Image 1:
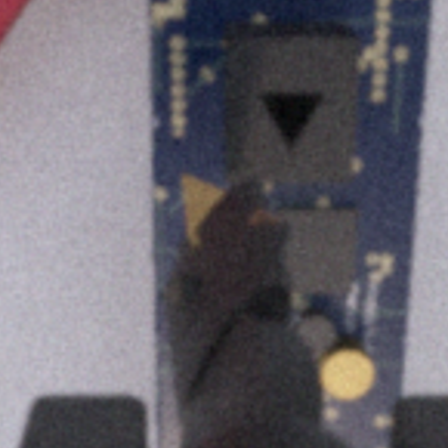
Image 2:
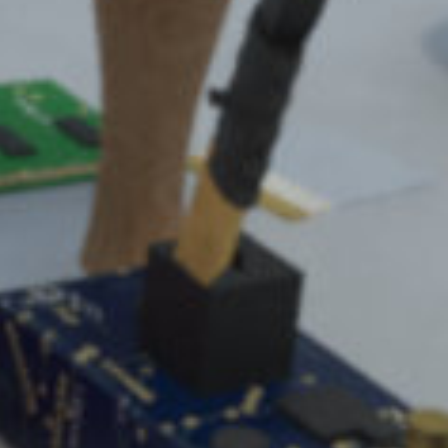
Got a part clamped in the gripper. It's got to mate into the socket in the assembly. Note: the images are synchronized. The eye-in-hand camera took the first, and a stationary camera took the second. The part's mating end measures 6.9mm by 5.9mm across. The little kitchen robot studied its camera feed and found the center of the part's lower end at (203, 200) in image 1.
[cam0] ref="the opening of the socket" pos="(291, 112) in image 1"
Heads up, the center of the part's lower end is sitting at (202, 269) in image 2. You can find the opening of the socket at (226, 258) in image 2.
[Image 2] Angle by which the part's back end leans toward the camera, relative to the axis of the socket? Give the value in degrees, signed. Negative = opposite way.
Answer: +5

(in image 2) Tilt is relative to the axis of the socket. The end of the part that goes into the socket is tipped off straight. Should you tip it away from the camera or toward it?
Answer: toward

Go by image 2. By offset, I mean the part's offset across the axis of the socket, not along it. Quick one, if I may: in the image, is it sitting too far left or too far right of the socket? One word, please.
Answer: left

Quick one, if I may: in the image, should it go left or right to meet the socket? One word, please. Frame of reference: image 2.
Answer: right

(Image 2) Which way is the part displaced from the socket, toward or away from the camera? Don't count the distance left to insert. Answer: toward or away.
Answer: toward

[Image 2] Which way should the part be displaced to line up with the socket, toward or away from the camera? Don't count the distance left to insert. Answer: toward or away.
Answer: away

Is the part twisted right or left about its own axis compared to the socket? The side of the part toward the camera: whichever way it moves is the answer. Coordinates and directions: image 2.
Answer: left

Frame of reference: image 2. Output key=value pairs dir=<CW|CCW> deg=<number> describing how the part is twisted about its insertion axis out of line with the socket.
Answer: dir=CW deg=25

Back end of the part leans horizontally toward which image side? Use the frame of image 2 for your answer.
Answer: Right
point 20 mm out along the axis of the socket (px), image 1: (306, 154)
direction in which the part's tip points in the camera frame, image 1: [-0.08, -0.58, 0.81]
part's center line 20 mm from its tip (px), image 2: (248, 123)
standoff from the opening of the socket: 4 mm
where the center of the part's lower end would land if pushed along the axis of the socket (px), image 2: (199, 297)
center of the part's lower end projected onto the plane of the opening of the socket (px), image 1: (203, 192)
